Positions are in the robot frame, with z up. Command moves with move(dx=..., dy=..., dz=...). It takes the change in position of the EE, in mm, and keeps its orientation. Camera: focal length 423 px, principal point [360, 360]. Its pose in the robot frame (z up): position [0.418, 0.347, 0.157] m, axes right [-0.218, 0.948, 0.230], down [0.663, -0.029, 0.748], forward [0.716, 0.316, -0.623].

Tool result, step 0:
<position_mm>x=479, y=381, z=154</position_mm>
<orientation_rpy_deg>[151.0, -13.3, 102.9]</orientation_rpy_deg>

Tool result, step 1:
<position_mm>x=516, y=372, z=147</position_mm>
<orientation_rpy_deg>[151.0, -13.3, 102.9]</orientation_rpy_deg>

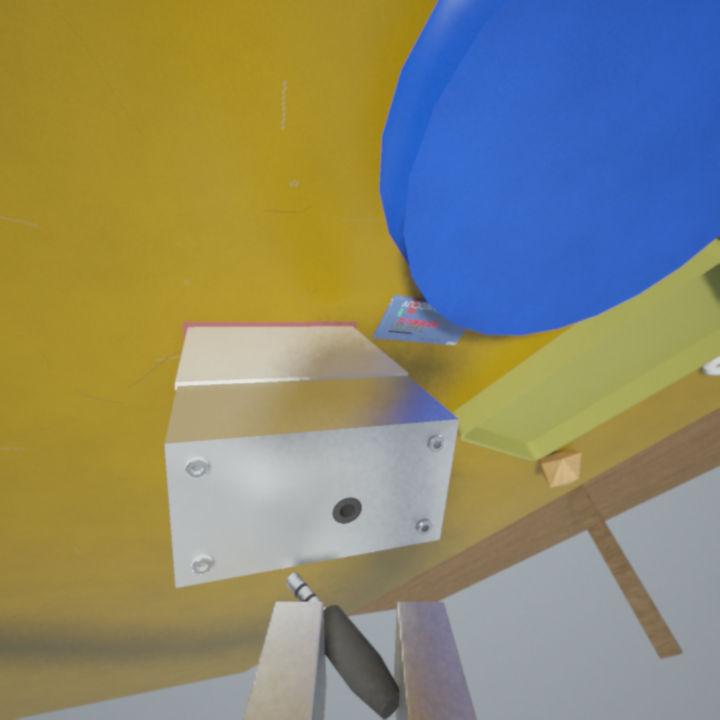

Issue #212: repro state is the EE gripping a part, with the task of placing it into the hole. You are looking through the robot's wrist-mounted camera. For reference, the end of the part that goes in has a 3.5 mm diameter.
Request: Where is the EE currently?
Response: x=516, y=372, z=147

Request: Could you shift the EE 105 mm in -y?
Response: move(dx=0, dy=-105, dz=0)

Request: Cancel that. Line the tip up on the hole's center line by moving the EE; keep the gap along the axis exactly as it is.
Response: move(dx=-14, dy=13, dz=-8)
